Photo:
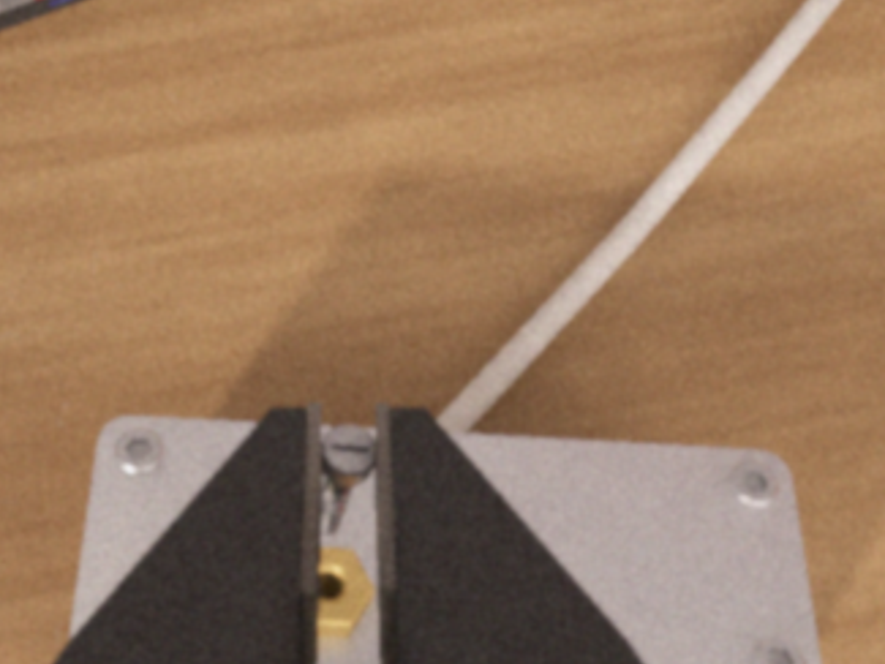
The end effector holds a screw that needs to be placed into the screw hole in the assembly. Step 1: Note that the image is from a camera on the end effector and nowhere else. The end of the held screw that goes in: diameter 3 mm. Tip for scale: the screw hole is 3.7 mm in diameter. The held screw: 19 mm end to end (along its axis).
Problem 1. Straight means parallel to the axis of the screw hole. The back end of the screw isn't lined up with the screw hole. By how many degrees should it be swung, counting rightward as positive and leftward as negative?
-5°
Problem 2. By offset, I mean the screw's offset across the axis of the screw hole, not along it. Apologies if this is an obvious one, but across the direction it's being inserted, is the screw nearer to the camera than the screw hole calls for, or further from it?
nearer
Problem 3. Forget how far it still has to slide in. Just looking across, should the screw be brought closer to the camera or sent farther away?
farther away
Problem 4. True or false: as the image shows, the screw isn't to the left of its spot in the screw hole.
False
